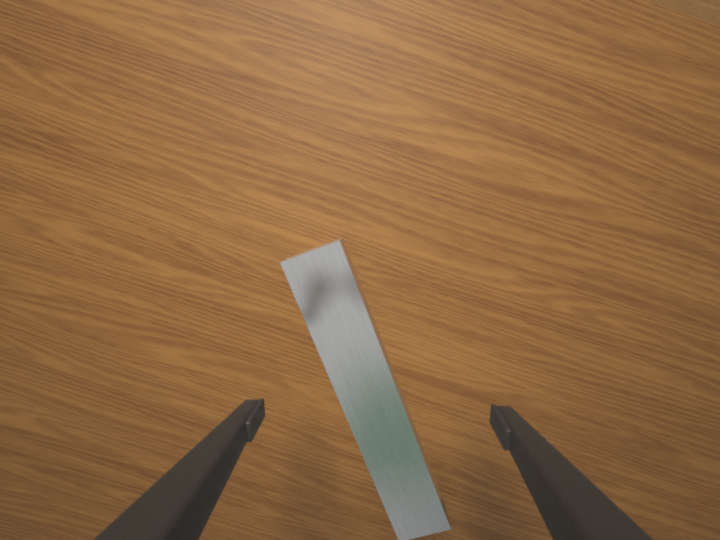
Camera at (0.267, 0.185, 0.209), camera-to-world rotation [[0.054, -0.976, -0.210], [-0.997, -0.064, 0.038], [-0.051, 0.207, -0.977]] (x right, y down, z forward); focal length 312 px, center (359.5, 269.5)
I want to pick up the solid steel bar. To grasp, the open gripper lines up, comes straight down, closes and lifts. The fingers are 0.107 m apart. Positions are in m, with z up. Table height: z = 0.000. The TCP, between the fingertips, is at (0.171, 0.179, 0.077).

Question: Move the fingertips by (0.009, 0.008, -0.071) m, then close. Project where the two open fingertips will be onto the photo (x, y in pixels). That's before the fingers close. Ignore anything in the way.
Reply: (288, 329) and (442, 332)

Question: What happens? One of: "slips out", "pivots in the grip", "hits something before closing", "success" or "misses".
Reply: pivots in the grip
